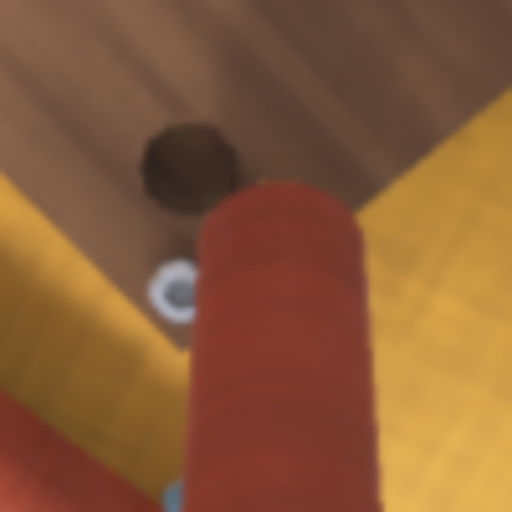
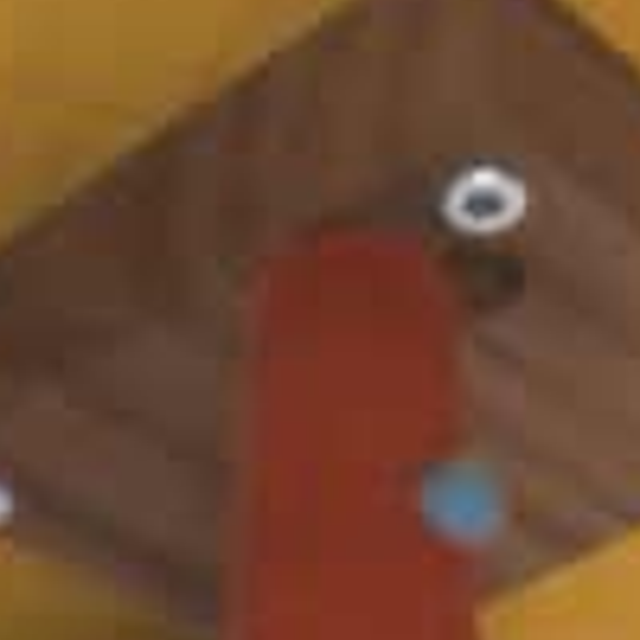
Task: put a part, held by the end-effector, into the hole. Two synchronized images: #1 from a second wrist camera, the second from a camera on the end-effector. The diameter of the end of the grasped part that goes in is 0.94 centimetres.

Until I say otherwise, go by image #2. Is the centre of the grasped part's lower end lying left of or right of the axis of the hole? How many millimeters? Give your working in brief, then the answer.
Tip at (352, 271), hole at (464, 288)
Gap along the axis ≈ 1.2 mm
Pushed straight in, it lands at (351, 259)
Its miss has a component of 110.3 px left
Scale that way ≈ 12.59 px/mm
Offset = 110.3 / 12.59 = 8.8 mm
Answer: Left, 8.8 mm
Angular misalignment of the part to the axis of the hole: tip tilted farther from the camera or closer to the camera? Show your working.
If it were straight, the part would be seen about 50° from end-on
It's seen about 36° from end-on
Its back end leans 50 - 36 = 14° closer to the camera, so its tip points farther from the camera
Answer: Farther
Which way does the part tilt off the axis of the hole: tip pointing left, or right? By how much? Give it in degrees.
Right, 1 degree
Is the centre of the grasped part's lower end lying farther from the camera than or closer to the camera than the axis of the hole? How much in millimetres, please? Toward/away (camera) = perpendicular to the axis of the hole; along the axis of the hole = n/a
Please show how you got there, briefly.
Image #2: tip at (352, 271), hole at (464, 288)
Image #1: tip at (281, 215), hole at (189, 170)
Let g be the gap along the axis, d the offset away from image #2's camera, and s the offset to the right in image #2
s ≈ -8.8 mm
In image #2 it looks -2.2 mm out along the axis: 0.78 g + 0.63 d + 0.02 s = -2.2
In image #1 it looks 1.8 mm out along the axis: 0.35 g - 0.88 d + 0.31 s = 1.8
Solving: g = 1.2 mm, d = -4.7 mm
Answer: Closer, 4.7 mm
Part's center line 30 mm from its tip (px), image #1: (281, 426)
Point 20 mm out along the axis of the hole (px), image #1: (168, 249)
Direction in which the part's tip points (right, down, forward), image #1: [0.00, -0.57, 0.82]
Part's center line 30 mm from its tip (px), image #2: (352, 535)
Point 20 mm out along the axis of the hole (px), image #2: (483, 496)
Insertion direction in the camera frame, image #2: [-0.04, -0.76, 0.65]
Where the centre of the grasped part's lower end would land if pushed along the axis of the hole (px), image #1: (282, 210)
